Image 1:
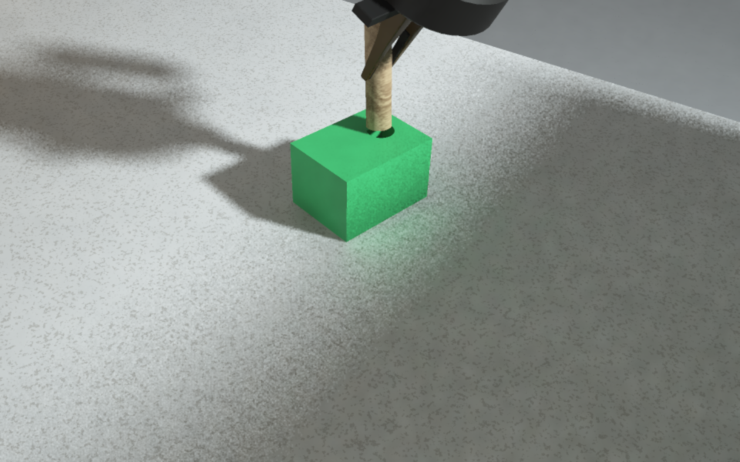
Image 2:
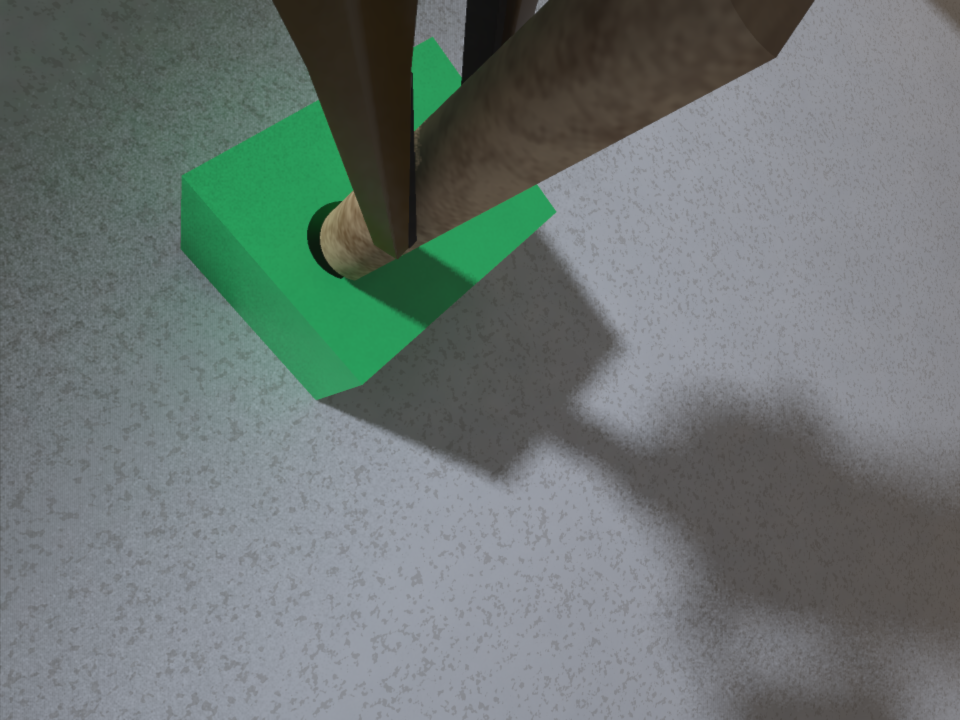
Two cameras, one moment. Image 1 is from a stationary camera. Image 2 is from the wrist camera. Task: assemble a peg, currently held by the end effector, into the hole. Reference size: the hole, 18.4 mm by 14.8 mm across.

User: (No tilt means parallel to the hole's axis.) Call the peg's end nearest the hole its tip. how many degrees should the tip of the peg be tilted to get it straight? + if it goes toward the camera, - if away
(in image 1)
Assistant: -5.0°
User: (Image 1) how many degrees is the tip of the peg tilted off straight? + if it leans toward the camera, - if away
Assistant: +5.0°
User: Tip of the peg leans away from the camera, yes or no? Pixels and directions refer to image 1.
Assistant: No
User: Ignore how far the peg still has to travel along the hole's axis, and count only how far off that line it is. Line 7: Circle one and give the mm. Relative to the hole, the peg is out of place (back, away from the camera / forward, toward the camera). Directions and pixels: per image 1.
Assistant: Back, away from the camera, 1.3 mm
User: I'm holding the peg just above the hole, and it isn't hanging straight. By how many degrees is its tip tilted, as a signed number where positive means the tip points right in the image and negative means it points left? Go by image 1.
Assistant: 2.7°
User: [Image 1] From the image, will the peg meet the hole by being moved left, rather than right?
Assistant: No
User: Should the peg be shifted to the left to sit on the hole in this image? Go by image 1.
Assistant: No
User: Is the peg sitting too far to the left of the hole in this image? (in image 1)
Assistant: Yes
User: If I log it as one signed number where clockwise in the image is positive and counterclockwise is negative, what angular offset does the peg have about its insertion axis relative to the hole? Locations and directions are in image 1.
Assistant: -8.5°
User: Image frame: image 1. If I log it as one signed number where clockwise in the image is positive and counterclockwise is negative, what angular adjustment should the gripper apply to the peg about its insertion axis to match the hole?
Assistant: 8.5°
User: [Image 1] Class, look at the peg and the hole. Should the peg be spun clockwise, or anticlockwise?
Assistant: clockwise
